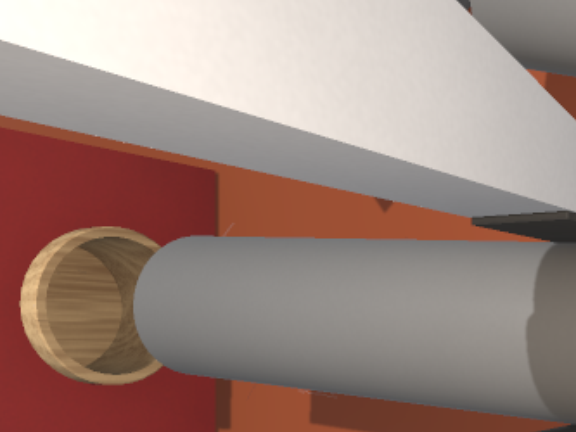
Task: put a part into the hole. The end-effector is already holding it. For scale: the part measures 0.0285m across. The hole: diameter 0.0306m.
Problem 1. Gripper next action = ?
Tilt the part's rear end 4° toward the top of the picture, pivoting on its tip. Shift the part 0.8 mm to the far side. Then slide it straight in.
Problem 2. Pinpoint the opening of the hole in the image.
[118, 305]
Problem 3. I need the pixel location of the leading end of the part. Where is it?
[200, 305]
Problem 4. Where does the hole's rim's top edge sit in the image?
[114, 236]
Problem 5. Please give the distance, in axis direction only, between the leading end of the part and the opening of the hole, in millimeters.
27.9
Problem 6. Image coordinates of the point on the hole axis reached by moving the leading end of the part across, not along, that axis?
[203, 303]
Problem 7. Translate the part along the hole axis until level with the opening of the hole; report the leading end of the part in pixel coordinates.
[115, 307]
